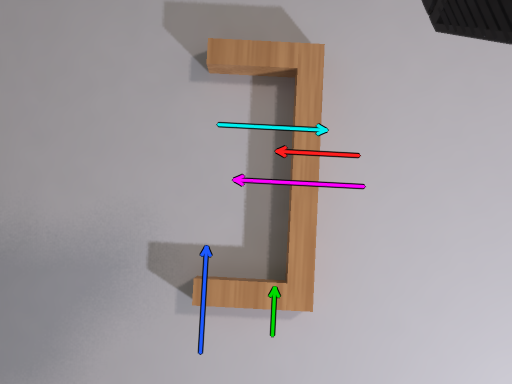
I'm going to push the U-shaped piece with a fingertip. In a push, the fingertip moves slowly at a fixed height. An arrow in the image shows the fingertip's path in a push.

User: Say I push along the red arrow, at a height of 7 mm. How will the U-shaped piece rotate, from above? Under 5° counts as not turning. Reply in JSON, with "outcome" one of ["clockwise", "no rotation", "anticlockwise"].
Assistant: {"outcome": "anticlockwise"}
